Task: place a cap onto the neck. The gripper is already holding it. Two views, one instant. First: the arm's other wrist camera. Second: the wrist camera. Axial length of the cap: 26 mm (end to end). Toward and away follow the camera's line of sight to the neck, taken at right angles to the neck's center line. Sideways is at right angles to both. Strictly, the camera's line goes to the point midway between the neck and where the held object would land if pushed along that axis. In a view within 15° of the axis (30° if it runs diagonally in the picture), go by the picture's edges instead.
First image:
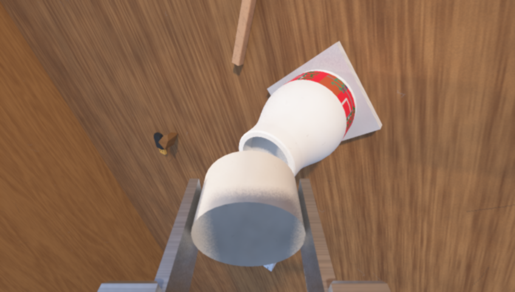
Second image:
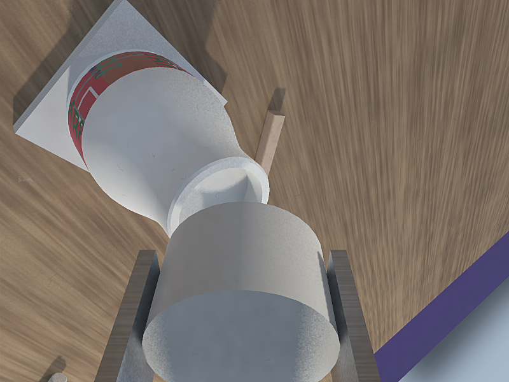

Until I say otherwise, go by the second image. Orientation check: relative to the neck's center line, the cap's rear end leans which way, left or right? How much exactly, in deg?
28.9° left

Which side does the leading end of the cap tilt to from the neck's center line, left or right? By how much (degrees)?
28.9° right

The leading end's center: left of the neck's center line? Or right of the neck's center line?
left

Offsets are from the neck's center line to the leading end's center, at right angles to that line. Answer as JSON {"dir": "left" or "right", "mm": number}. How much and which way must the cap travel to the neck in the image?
{"dir": "right", "mm": 5.0}

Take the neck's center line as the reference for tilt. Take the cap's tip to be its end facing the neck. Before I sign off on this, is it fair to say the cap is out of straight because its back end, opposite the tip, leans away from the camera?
No

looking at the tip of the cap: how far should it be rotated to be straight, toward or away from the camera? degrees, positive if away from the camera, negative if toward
-17.3°
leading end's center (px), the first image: (250, 185)
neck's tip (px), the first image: (264, 160)
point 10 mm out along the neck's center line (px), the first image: (253, 171)
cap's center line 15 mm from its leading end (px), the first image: (249, 213)
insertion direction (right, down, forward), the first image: [0.55, -0.49, 0.68]
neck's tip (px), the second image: (223, 210)
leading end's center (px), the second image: (244, 262)
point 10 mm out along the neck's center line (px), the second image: (240, 229)
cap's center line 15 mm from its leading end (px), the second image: (242, 310)
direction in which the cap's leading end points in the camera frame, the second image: [0.00, -0.59, 0.81]
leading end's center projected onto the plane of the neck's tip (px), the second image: (208, 219)
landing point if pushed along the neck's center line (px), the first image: (272, 161)
